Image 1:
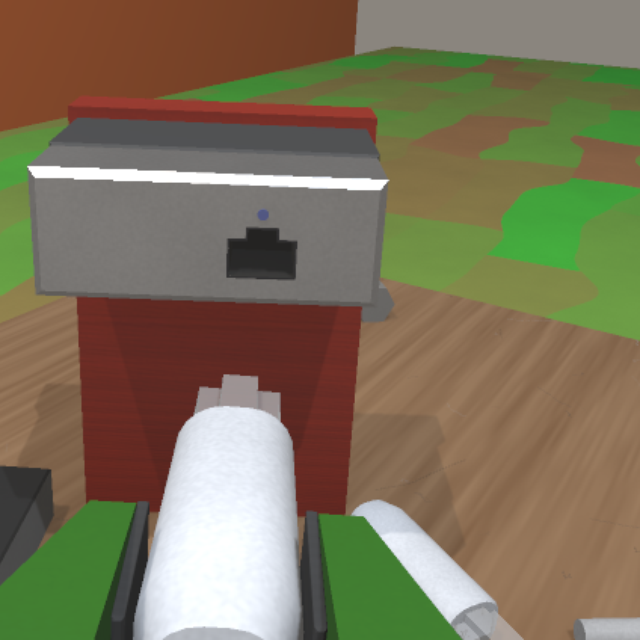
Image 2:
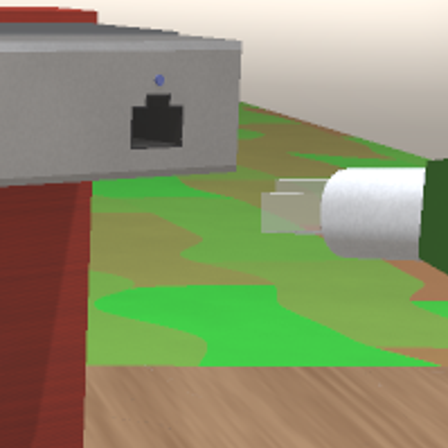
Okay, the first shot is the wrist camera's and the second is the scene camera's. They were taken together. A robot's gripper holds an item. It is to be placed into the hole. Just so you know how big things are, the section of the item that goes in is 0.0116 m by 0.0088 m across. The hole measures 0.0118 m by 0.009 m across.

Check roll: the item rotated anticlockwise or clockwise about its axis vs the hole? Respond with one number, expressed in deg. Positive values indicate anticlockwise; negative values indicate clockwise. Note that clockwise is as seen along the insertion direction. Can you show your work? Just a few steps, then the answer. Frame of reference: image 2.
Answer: Across its tip, its midline runs from (284, 185) to (284, 238)
Matched to the hole, that would run from (284, 185) to (285, 238)
So it's rolled about 2° clockwise
Final answer: -2
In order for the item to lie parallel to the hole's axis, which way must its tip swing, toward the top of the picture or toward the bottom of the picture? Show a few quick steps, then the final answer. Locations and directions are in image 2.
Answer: Tip at (284, 212)
20 mm back along its center line: (372, 213)
If it were straight, that would be at (372, 227)
The difference has a component of 13.3 px toward the top of the picture
At about 6.2 px/mm, that's 13.3 / 6.2 = 2.1 mm
Its tail end leans asin(2.1 / 20) = 6° that way, so its tip points toward the bottom of the picture
Final answer: Up
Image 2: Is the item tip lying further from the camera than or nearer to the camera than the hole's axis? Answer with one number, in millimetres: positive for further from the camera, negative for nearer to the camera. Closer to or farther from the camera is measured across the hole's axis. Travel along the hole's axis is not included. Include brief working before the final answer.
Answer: Image 2: tip at (284, 212), hole at (157, 127)
Image 1: tip at (238, 410), hole at (261, 259)
Let g be the gap along the axis, d the offset away from image 2's camera, and s the offset downward in image 2
s ≈ 11.0 mm
In image 2 it looks 23.3 mm out along the axis: 0.68 g + 0.74 d - 0.01 s = 23.3
In image 1 it looks -2.4 mm across the axis (right is positive): 0.99 d - 0.15 s = -2.4
Solving: g = 35.3 mm, d = -0.8 mm
Final answer: -0.8
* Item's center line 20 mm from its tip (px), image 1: (232, 475)
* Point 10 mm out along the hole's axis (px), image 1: (260, 279)
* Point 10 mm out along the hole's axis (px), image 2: (194, 132)
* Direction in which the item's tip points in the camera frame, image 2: [-0.69, -0.05, 0.72]
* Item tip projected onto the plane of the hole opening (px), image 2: (144, 187)
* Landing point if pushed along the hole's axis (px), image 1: (245, 313)
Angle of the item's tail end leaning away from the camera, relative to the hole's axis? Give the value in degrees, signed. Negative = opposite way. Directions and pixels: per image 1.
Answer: -6
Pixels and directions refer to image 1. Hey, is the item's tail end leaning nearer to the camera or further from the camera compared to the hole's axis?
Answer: Nearer
